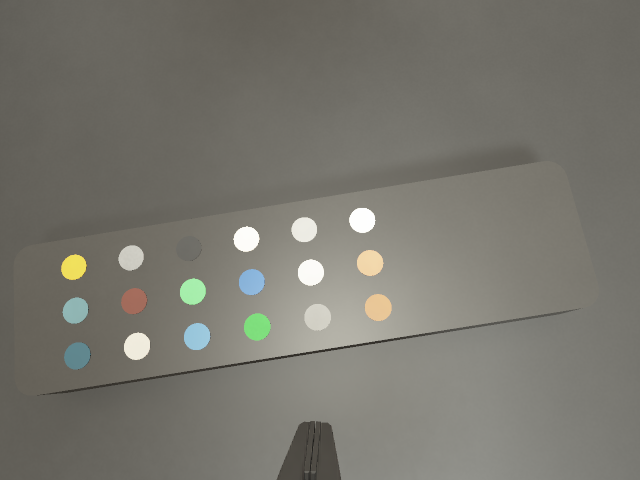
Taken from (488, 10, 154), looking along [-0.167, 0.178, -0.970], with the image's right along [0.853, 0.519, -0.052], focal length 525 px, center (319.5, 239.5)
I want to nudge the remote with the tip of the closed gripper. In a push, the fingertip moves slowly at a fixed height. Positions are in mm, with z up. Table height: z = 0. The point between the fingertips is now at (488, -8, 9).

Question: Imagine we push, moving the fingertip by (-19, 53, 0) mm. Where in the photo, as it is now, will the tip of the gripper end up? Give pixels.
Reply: (355, 225)

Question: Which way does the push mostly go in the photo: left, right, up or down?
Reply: up

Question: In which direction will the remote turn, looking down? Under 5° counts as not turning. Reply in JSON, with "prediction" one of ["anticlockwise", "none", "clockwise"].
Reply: {"prediction": "anticlockwise"}

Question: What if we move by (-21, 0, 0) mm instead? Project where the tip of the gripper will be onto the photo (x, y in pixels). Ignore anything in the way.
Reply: (248, 384)
